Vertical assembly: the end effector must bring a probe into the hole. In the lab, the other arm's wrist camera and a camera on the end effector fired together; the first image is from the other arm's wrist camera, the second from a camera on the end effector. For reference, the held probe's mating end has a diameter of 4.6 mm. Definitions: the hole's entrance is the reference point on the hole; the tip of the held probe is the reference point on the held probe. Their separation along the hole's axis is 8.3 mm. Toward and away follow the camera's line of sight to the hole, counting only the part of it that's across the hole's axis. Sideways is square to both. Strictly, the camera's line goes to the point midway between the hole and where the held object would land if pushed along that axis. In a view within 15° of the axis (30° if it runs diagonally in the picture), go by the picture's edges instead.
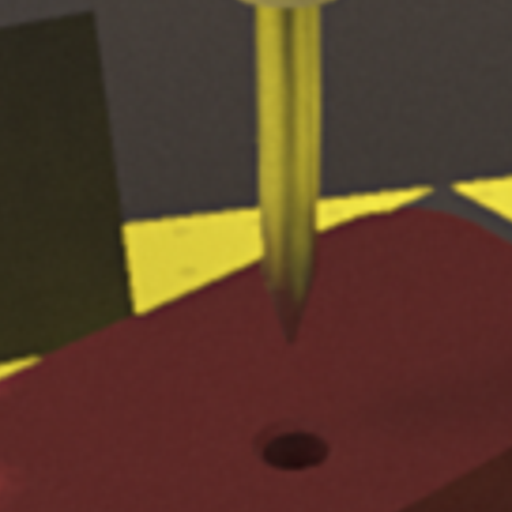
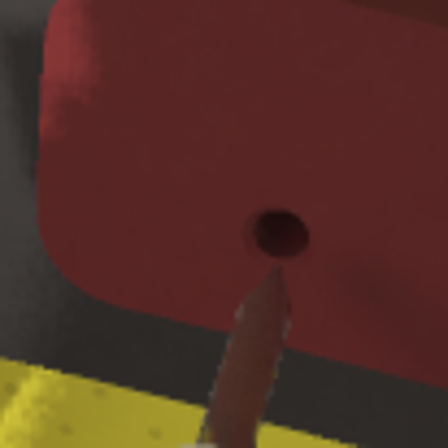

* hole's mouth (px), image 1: (295,443)
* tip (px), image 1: (290,343)
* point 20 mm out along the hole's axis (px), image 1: (278,241)
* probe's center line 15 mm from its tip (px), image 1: (288,179)
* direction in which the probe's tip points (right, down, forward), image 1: [-0.01, 0.84, 0.54]
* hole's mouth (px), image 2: (278,239)
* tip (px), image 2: (279,269)
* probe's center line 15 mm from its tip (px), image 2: (249,364)
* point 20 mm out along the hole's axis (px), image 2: (220,356)
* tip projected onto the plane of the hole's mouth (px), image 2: (300,224)
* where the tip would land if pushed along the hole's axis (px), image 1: (296,422)

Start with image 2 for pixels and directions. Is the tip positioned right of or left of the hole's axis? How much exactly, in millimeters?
1 mm right

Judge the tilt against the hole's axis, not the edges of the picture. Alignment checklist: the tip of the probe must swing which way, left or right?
right

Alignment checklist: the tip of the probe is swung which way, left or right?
left

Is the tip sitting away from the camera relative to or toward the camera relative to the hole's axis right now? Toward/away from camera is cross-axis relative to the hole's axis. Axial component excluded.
toward

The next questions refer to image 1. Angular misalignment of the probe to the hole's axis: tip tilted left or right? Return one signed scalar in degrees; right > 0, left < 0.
-4

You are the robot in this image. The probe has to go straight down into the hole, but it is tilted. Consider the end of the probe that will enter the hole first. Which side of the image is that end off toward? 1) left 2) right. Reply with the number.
1
